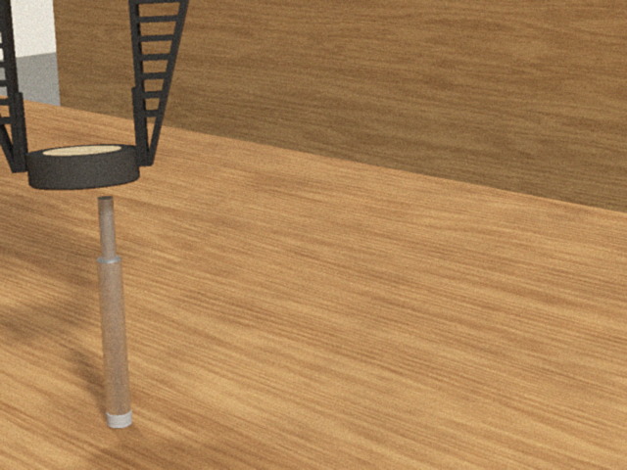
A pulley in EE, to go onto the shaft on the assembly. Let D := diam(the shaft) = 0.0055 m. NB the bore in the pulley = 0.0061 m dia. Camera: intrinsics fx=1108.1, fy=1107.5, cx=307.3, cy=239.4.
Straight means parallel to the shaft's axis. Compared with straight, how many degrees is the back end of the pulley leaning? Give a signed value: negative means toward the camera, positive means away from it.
+6.8°

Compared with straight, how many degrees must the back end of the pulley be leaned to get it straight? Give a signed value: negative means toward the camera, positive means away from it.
-6.8°

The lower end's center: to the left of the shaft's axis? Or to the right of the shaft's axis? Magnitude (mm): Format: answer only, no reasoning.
7 mm left

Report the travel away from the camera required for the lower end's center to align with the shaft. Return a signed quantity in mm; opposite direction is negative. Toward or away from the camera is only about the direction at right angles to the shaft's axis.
1

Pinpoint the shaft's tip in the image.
[105, 197]

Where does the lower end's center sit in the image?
[85, 182]

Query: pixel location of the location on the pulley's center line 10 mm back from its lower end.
[82, 153]

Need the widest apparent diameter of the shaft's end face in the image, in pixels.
16

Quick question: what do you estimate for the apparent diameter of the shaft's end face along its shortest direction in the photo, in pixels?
4

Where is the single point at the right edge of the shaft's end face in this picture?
[113, 197]

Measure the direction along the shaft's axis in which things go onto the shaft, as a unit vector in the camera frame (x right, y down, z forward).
[0.01, 0.95, 0.30]

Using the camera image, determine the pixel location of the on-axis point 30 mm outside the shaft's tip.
[99, 113]

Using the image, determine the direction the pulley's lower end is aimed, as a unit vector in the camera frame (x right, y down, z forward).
[0.05, 0.98, 0.19]

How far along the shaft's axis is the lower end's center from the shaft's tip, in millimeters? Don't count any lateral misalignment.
6 mm

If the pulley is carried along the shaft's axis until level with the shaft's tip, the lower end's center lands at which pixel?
[86, 199]

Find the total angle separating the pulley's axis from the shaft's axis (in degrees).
6.9
